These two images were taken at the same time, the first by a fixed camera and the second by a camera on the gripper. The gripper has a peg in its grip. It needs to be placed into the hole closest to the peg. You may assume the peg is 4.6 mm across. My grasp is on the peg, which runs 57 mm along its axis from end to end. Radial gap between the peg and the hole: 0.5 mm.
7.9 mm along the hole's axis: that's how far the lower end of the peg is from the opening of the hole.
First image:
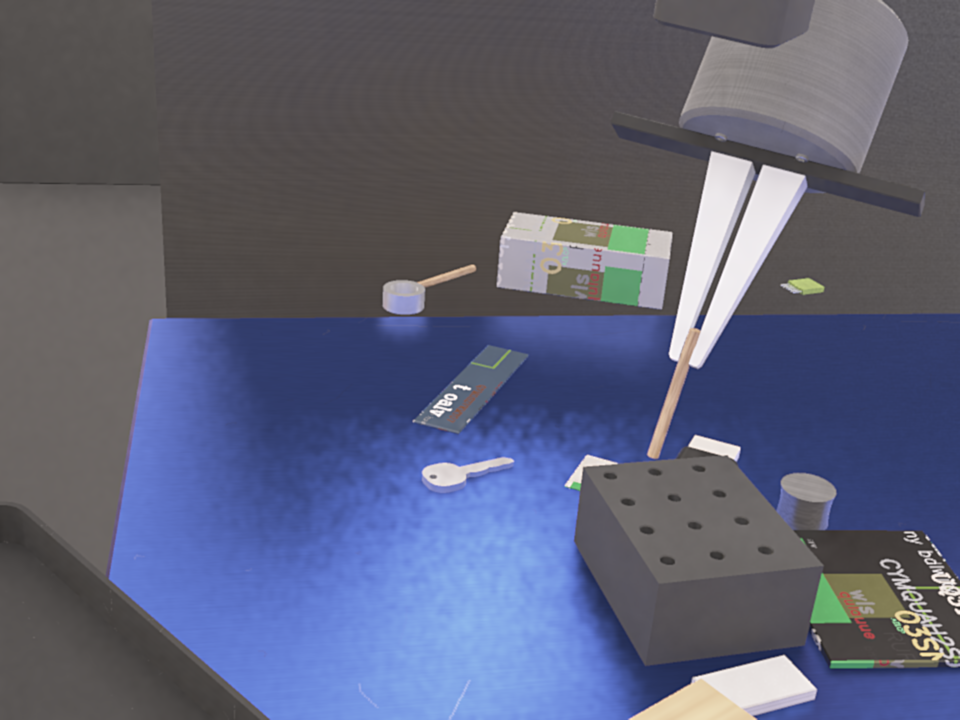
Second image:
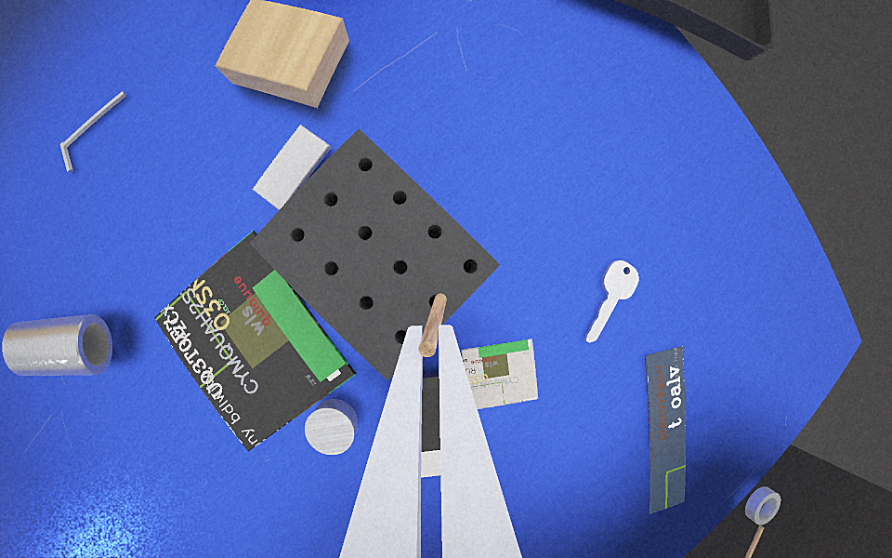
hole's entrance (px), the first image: [655, 471]
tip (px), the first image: [652, 455]
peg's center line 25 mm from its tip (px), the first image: [670, 402]
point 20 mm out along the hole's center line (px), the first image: [661, 430]
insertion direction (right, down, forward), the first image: [-0.07, 0.90, 0.43]
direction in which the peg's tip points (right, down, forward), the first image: [-0.25, 0.91, 0.34]
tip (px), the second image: [440, 299]
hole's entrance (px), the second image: [436, 301]
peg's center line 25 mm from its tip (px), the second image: [435, 316]
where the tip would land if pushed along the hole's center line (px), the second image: [439, 297]
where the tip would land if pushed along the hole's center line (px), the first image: [650, 472]
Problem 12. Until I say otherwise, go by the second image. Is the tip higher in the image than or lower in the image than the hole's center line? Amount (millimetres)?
2 mm higher
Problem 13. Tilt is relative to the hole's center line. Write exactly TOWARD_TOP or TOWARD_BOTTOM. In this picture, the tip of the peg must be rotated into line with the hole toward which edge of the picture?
TOWARD_BOTTOM
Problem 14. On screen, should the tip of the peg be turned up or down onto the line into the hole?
down
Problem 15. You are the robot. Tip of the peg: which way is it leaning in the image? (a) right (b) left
a
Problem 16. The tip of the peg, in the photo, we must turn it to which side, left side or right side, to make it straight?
left
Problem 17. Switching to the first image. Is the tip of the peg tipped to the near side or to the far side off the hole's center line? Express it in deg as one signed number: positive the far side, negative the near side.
-7
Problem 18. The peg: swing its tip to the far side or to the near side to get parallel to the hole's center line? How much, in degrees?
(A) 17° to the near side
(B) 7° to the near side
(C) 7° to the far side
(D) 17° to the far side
C
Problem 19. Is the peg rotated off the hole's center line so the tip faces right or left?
left
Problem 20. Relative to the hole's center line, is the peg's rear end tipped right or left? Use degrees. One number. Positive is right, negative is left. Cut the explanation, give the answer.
+9
